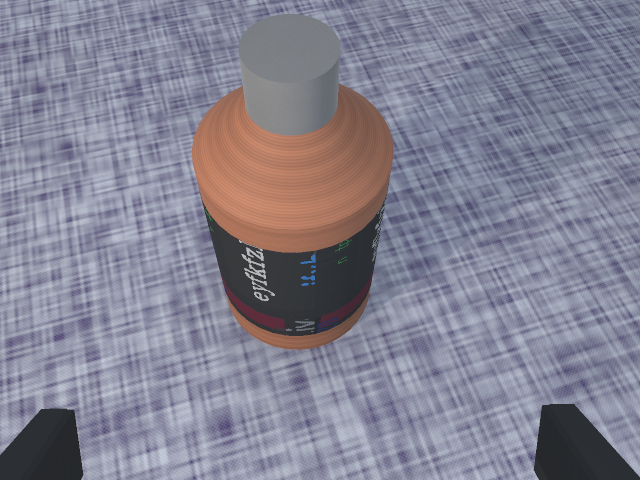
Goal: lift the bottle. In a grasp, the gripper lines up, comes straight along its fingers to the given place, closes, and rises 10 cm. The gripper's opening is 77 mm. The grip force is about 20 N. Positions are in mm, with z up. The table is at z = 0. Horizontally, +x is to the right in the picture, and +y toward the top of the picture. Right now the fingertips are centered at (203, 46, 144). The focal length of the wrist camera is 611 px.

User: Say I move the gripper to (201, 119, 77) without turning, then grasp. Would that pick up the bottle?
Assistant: No
